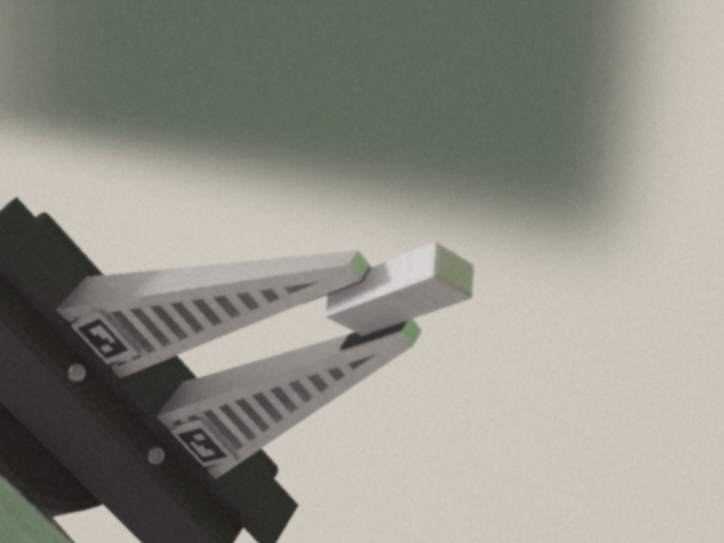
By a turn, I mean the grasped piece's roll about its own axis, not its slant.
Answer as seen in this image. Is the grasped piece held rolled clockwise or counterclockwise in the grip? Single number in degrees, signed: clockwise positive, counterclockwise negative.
-26.2
